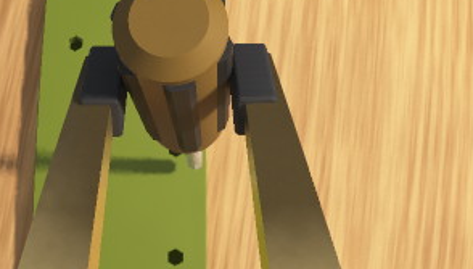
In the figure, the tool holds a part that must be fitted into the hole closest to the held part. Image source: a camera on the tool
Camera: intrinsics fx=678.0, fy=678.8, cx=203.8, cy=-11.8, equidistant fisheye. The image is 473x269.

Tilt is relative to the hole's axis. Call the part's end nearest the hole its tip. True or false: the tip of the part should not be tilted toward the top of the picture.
False
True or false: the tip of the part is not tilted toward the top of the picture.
True
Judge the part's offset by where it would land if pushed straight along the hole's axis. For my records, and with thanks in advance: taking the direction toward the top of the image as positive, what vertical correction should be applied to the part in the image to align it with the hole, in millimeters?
+6.2 mm
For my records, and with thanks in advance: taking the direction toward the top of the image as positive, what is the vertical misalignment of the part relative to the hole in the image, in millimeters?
-6.2 mm
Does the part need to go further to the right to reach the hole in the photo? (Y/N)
N
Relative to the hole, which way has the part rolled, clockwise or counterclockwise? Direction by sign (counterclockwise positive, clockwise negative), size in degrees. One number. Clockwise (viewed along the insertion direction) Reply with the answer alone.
1
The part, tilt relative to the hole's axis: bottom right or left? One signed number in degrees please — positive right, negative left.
2
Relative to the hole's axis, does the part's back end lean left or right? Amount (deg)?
Left, 2 degrees
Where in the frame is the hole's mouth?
(175, 148)
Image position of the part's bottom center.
(195, 163)
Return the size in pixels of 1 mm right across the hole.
2.9
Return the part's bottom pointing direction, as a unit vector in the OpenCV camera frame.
[0.02, 0.42, 0.91]
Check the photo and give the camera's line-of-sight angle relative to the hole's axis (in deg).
8 degrees
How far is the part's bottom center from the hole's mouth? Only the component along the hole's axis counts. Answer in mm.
Hard to tell from nearly end-on: roughly 0 to 13 mm. A side view would help.
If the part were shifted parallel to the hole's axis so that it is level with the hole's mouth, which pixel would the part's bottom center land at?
(195, 166)
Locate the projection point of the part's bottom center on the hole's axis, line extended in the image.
(174, 144)
